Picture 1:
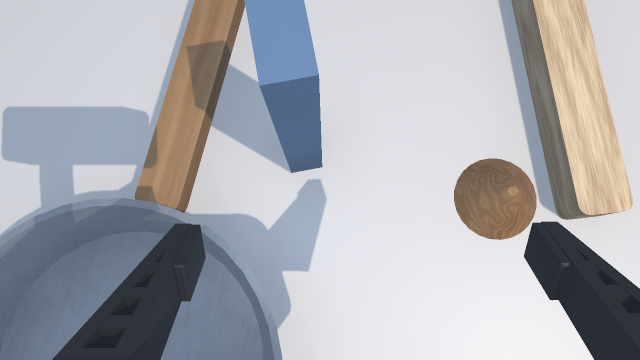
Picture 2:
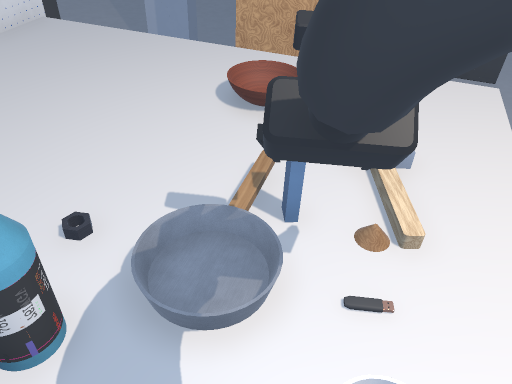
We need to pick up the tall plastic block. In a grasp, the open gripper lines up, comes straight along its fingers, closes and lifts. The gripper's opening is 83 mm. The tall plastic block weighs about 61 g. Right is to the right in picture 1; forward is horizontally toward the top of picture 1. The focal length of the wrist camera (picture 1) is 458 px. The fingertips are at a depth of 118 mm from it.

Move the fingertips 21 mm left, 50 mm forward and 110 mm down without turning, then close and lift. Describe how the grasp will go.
It's held firmly, and lifts cleanly.

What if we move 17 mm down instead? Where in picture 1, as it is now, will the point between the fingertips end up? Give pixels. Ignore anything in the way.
(359, 243)

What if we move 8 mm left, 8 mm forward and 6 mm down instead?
(331, 211)

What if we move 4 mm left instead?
(347, 240)

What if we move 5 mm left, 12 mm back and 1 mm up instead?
(346, 287)
